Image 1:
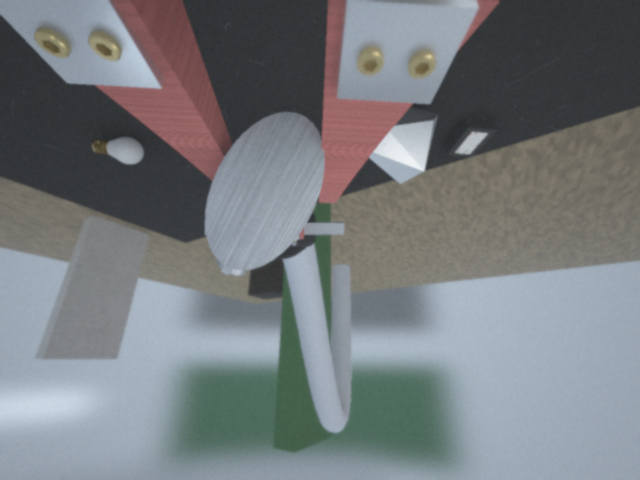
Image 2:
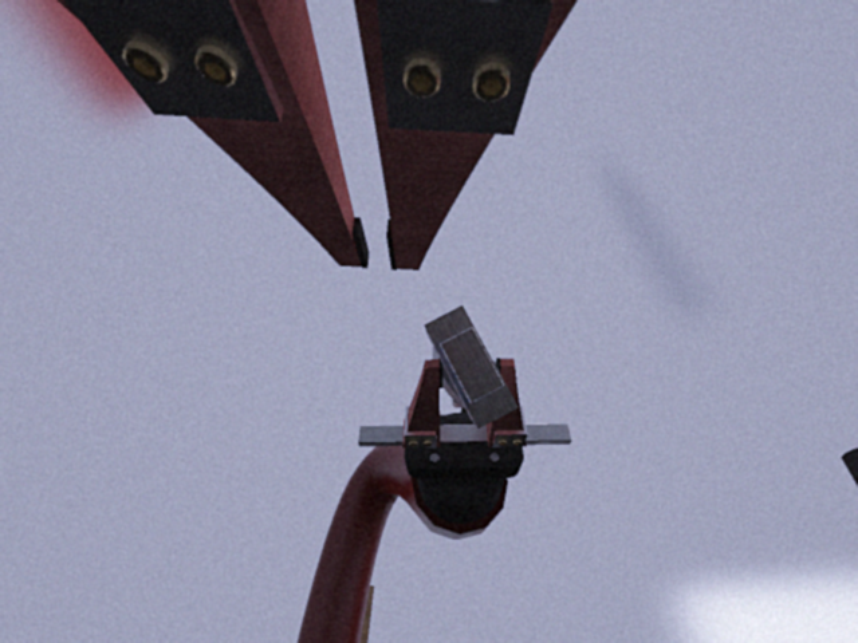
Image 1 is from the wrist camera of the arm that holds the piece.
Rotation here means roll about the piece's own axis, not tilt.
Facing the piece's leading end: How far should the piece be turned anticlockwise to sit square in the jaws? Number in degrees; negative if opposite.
-27
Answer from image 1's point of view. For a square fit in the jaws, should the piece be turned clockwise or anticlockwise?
anticlockwise
